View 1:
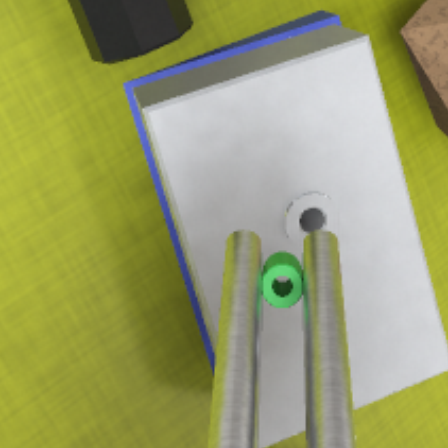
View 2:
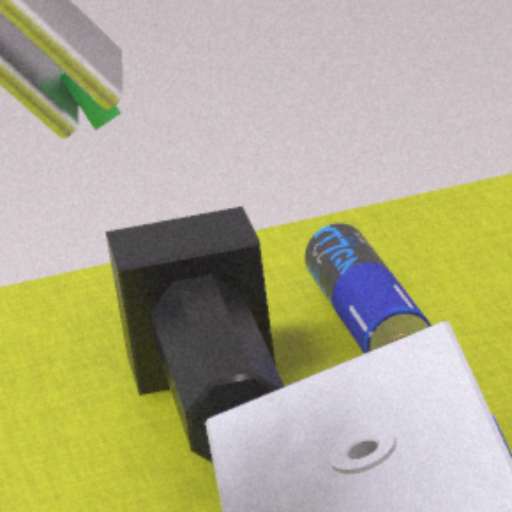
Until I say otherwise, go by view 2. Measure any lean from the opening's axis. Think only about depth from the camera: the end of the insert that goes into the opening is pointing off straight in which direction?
Toward the camera
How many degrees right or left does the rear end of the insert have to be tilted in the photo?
9° right.
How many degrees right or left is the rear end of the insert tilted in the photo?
9° left.
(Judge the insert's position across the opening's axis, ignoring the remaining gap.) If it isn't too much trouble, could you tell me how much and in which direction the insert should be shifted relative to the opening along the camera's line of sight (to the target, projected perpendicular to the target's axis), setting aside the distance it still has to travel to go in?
30.9 mm toward the camera
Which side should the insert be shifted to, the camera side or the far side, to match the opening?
The camera side, 30.9 mm.
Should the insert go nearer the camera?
Yes
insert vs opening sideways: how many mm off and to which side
21.8 mm, left
